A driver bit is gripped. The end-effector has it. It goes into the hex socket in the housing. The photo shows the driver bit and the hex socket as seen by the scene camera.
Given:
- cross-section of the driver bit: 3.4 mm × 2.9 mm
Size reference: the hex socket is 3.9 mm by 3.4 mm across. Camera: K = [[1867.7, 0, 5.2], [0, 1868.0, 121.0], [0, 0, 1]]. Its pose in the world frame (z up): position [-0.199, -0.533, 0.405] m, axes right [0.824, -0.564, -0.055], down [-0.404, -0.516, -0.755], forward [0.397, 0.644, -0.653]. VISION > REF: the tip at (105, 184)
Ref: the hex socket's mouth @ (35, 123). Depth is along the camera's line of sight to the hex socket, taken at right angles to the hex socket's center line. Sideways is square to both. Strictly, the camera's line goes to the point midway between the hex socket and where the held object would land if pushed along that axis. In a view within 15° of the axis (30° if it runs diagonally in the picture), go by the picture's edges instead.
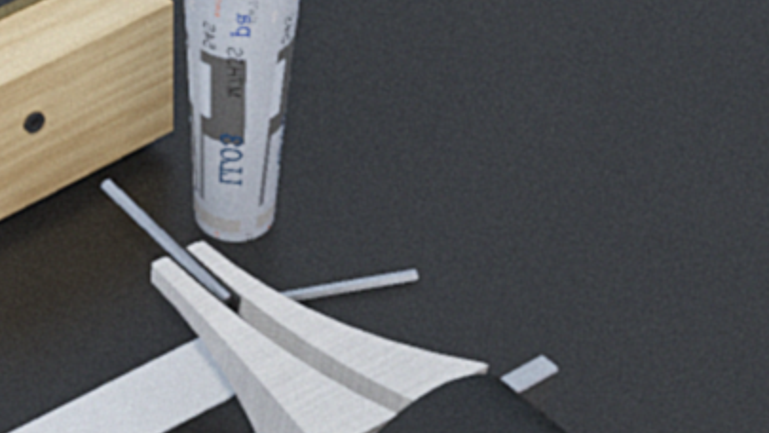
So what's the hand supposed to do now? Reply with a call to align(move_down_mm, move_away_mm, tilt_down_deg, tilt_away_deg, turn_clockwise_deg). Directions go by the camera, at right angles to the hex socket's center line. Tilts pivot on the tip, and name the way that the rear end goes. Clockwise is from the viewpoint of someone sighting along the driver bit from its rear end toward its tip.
align(0.5, 1.8, -2, -2, -6)
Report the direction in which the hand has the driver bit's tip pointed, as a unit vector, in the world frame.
[0.00, 1.00, 0.05]
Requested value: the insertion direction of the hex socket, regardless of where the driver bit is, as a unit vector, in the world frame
[0.00, 1.00, 0.00]
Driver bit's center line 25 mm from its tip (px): (159, 235)
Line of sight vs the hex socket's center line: 51°
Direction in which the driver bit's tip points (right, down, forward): [-0.56, -0.55, 0.61]
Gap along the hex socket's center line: 3.56 cm
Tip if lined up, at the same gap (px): (107, 188)
